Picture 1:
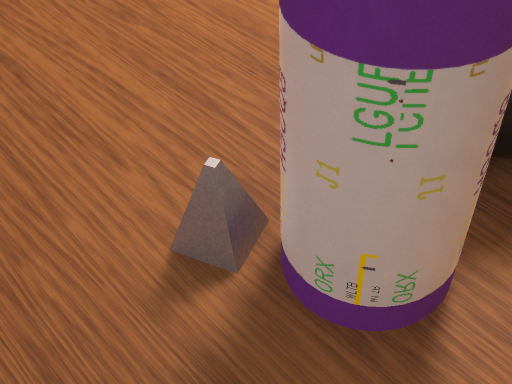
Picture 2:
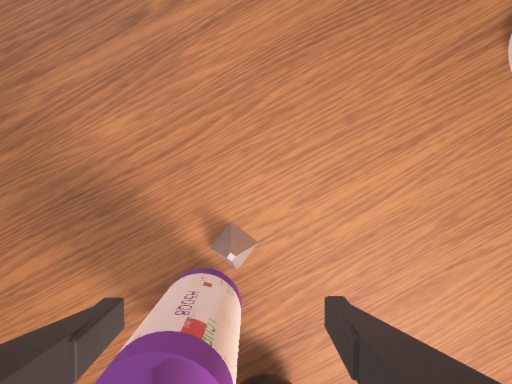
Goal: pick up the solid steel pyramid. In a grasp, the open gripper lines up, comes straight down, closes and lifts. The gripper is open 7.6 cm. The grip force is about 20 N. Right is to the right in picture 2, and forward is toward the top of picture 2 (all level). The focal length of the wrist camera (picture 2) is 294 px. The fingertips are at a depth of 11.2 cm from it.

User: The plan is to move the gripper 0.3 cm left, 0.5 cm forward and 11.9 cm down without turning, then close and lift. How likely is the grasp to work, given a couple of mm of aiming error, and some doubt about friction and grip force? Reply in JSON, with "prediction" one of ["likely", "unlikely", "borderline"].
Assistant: {"prediction": "unlikely"}

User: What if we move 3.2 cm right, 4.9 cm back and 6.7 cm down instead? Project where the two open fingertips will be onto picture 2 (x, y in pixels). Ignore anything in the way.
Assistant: (225, 343) and (348, 342)

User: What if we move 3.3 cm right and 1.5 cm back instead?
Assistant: (211, 352) and (408, 350)

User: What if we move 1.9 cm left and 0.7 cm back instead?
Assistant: (73, 332) and (273, 330)
